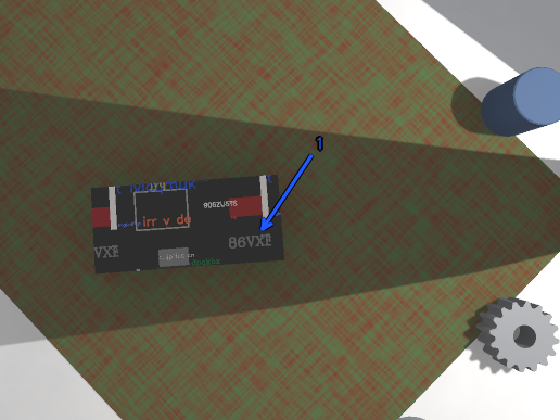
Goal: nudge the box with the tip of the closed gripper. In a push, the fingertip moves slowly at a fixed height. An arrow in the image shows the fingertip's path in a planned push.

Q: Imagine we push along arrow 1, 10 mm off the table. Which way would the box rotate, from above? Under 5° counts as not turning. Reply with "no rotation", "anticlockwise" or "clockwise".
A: clockwise

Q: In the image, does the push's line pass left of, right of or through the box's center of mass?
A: Right of it

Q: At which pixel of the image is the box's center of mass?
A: (189, 223)

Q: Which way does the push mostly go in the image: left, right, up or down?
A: down
